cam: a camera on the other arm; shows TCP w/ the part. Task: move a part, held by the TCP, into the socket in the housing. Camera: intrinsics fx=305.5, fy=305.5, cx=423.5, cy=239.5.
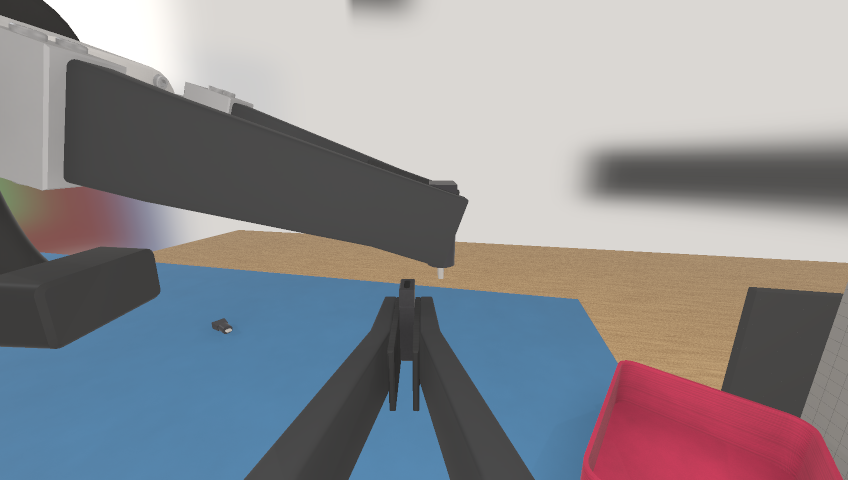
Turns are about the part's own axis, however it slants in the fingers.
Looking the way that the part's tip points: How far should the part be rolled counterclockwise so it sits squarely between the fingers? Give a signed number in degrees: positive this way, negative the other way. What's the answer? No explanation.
0.0

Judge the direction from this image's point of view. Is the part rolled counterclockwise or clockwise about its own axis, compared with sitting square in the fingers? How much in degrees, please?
0.0°
